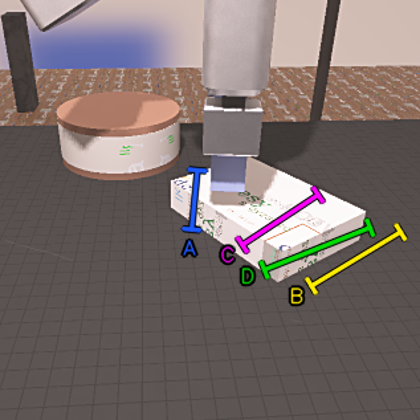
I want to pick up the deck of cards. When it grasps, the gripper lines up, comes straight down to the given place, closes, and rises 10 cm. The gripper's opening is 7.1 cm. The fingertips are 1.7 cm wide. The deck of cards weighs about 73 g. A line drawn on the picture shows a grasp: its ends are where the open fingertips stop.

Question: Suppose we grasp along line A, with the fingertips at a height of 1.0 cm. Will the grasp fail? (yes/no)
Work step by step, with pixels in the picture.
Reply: Open fingertips: (191, 229) and (197, 170)
Way in: clear.
The fingers overlap it by 0.7 cm from their tips.
They meet a corner or a slope.
That's too steep for friction to hold.
Answer: yes
